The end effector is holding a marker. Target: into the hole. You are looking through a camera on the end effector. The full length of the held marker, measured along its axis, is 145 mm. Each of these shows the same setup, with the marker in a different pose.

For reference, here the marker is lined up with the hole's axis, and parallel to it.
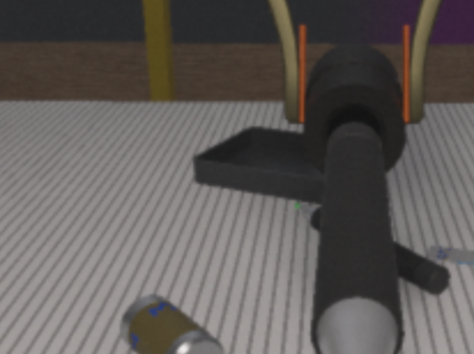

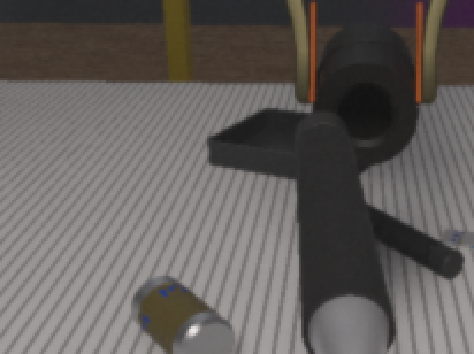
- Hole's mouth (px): x=365, y=115
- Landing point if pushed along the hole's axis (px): x=324, y=125
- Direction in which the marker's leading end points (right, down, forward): [-0.06, -0.39, 0.92]

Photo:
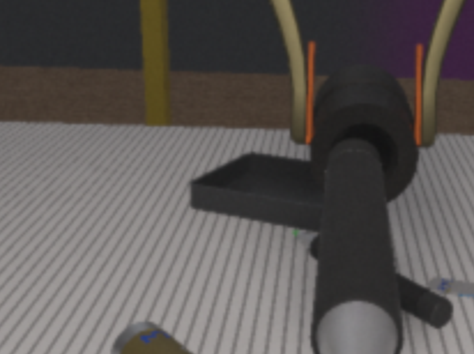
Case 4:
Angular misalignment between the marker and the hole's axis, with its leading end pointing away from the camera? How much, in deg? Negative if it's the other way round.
0
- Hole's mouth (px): x=363, y=157
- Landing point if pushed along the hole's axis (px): x=354, y=164
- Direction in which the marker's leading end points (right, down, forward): [0.01, -0.32, 0.95]

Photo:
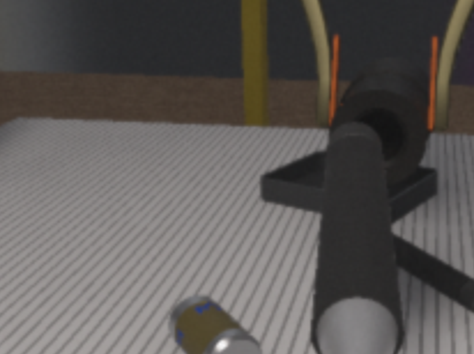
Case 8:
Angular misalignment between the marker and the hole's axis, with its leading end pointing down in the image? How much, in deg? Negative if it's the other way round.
-3
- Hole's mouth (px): x=377, y=138
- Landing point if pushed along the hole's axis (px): x=363, y=128
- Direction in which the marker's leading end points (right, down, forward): [0.01, -0.36, 0.93]

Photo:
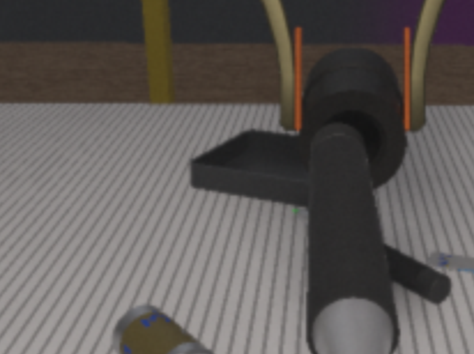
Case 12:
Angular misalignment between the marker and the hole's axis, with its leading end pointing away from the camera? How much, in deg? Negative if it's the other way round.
0
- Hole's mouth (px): x=352, y=143
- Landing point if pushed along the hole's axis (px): x=337, y=146
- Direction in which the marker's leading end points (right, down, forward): [-0.03, -0.36, 0.93]

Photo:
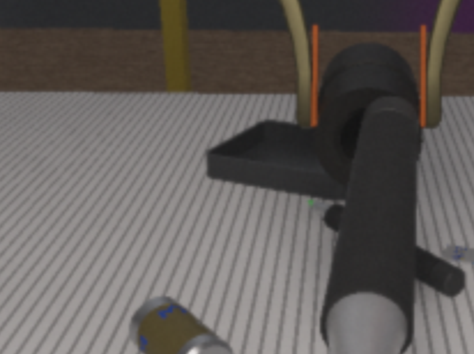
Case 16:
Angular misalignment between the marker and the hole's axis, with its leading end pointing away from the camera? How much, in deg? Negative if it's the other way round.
-3
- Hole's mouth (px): x=368, y=140
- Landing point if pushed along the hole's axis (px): x=390, y=118
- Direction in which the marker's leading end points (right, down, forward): [0.10, -0.42, 0.90]

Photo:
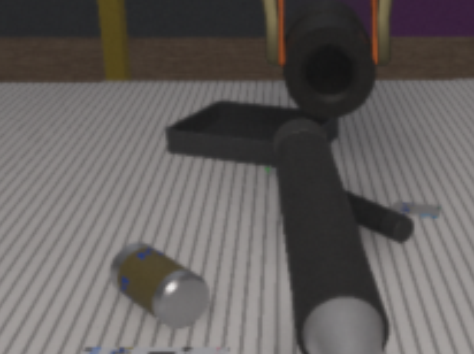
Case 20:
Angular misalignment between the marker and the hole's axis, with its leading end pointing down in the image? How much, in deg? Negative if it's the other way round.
0
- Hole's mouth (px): x=329, y=73
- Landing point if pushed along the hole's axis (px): x=300, y=100
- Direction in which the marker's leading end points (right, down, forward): [-0.11, -0.37, 0.92]

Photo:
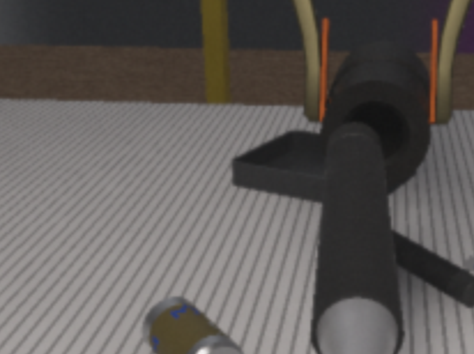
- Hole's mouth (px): x=375, y=135
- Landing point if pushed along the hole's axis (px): x=354, y=147
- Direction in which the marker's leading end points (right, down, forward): [0.01, -0.36, 0.93]
